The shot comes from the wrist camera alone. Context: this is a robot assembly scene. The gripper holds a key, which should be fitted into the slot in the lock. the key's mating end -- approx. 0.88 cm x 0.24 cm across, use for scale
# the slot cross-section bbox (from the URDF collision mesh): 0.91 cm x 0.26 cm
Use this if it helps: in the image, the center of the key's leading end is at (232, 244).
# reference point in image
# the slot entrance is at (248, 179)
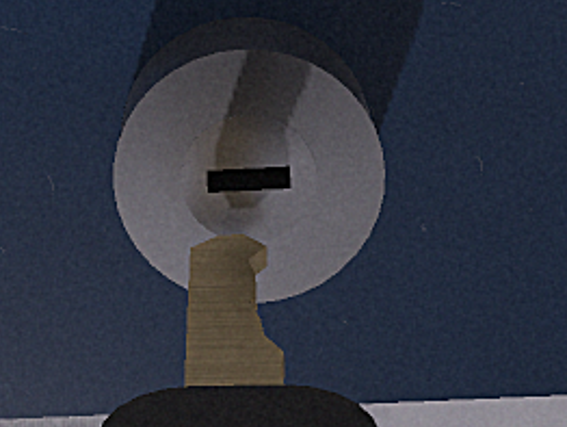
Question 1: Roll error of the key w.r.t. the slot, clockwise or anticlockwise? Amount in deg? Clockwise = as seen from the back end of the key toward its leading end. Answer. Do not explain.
clockwise, 2°

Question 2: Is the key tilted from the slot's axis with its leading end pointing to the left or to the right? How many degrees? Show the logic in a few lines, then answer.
Leading end at (232, 244)
30 mm back along its center line: (236, 399)
If it were straight, that would be at (236, 399)
The difference has a component of 0.0 px to the left
At about 11.77 px/mm, that's 0.0 / 11.77 = 0.0 mm
Its back end leans asin(0.0 / 30) = 0° that way
Answer: 0°

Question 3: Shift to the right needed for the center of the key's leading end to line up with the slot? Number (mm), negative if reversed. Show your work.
Leading end at (232, 244), slot at (248, 179)
Gap along the axis ≈ 3.0 mm
Pushed straight in, it lands at (231, 232)
Its miss has a component of 19.5 px to the left
Scale that way ≈ 9.15 px/mm
Offset = 19.5 / 9.15 = 2.1 mm
Answer: 2.1

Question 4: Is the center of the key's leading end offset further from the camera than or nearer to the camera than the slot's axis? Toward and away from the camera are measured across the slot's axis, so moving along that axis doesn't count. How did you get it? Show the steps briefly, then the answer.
Leading end at (232, 244), slot at (248, 179)
Gap along the axis ≈ 3.0 mm
Pushed straight in, it lands at (231, 232)
Its miss has a component of 52.7 px further from the camera
Scale that way ≈ 8.51 px/mm
Offset = 52.7 / 8.51 = 6.2 mm
Answer: further
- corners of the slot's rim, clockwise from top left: (206, 170), (289, 165), (291, 188), (207, 192)
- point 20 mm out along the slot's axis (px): (254, 262)
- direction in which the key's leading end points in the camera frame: [0.03, -0.24, 0.97]
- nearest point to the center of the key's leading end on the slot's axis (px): (249, 190)
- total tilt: 0°
